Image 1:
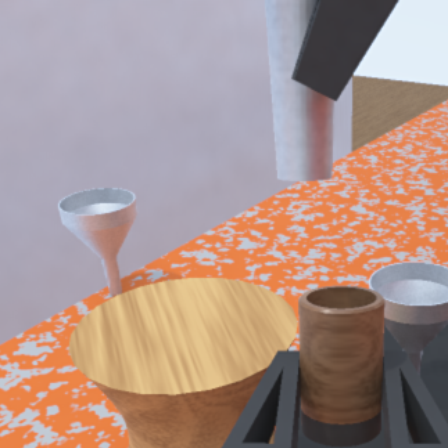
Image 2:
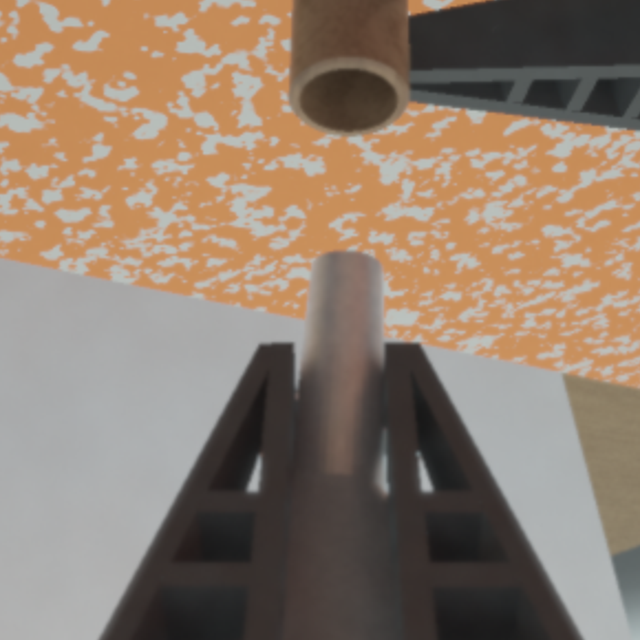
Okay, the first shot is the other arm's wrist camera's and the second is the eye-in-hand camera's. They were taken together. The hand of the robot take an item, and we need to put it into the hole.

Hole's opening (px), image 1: (341, 297)
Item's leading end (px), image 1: (304, 177)
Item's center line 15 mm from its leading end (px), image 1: (302, 69)
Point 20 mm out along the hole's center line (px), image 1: (341, 171)
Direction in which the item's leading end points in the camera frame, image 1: [0.01, 0.93, 0.37]
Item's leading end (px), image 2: (347, 269)
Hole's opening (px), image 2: (348, 101)
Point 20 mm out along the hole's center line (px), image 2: (346, 249)
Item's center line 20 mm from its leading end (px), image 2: (338, 431)
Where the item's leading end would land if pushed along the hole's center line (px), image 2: (349, 131)
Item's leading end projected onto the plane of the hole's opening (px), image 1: (307, 299)
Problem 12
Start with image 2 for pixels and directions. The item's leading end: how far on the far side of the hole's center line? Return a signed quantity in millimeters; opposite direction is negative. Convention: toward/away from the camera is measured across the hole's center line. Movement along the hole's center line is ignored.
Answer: 5.6
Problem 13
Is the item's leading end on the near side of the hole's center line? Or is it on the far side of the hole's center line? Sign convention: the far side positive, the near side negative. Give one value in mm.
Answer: 5.6
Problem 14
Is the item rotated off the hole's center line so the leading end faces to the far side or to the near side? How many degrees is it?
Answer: 0 degrees
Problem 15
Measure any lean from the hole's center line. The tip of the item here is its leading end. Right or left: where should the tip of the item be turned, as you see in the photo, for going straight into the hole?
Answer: left
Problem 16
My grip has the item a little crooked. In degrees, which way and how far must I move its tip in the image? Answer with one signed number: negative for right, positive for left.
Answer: 2°
